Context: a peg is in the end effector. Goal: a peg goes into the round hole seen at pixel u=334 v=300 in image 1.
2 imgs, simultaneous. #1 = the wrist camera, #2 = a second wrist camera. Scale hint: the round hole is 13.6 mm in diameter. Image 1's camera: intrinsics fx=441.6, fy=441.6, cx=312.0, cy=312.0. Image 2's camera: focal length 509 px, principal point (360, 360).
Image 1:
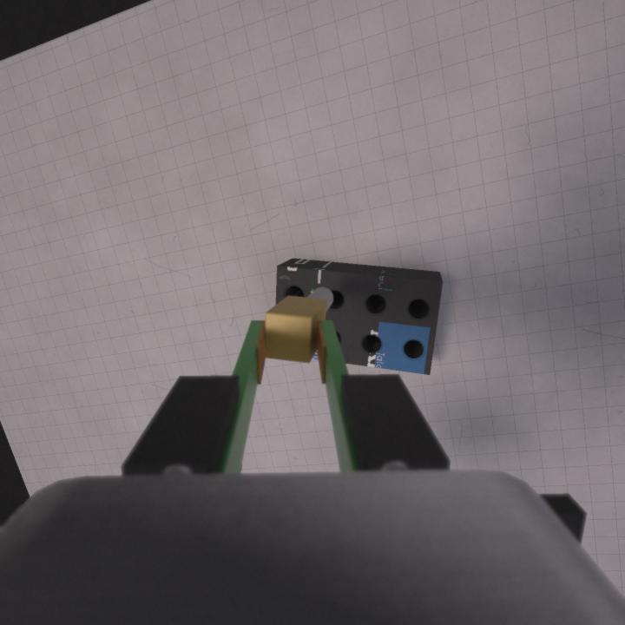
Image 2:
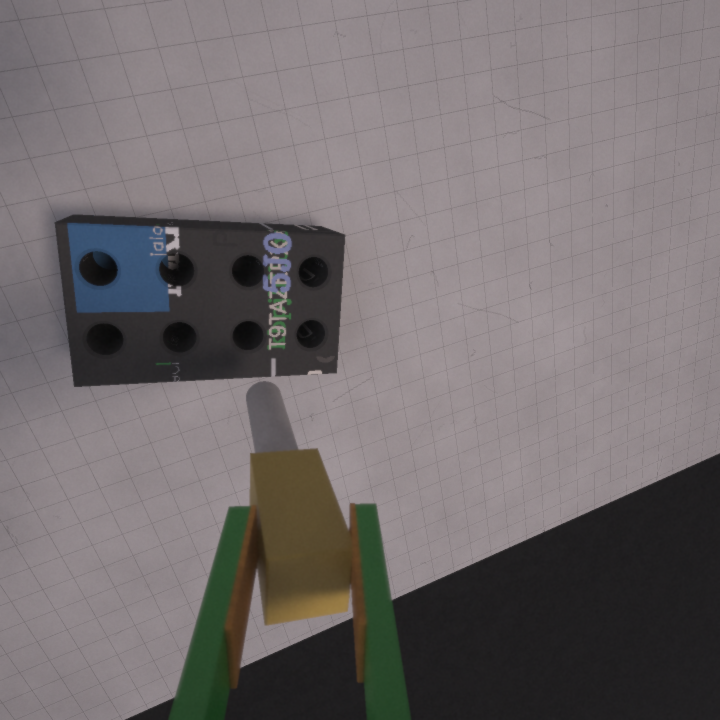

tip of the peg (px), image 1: (322, 297)
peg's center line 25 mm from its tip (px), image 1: (315, 305)
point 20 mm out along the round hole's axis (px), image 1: (328, 306)
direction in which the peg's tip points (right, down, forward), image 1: [0.17, -0.20, 0.96]
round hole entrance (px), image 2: (248, 336)
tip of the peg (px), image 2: (263, 397)
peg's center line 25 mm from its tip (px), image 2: (271, 430)
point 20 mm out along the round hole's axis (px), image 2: (255, 350)
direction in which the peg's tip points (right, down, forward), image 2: [-0.27, -0.38, 0.88]
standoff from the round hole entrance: 42.4 mm
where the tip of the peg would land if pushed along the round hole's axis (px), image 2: (248, 360)
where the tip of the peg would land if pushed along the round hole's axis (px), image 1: (335, 284)
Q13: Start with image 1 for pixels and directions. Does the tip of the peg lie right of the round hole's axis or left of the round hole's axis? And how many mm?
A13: 0.6 mm right
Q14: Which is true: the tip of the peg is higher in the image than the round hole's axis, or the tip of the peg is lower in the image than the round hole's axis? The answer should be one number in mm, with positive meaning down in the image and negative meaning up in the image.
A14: -11.0
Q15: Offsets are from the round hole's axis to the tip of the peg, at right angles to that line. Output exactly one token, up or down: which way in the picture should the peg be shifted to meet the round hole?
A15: down
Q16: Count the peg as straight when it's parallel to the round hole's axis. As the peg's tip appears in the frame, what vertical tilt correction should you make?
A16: Tip tilted up
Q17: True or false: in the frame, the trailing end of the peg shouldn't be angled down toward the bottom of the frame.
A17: False
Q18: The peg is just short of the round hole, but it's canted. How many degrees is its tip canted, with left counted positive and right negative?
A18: +3°
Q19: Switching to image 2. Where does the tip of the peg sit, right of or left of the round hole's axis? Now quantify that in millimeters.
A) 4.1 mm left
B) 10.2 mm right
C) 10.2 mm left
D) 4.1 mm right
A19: A
